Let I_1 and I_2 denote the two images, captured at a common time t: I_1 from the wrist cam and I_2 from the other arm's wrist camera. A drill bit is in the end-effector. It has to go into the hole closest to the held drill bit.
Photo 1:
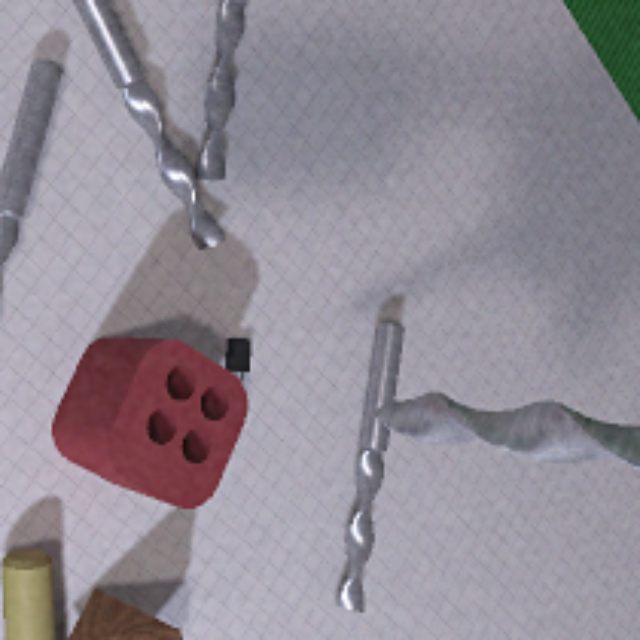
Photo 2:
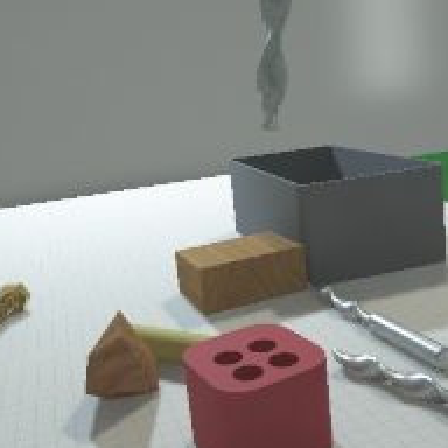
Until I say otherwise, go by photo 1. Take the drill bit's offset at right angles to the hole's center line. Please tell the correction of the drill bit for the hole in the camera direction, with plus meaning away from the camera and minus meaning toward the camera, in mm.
+4.7 mm

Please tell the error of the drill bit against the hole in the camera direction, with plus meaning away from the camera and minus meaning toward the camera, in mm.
-4.7 mm

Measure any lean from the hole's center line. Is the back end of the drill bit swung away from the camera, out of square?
No

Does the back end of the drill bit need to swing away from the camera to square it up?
Yes
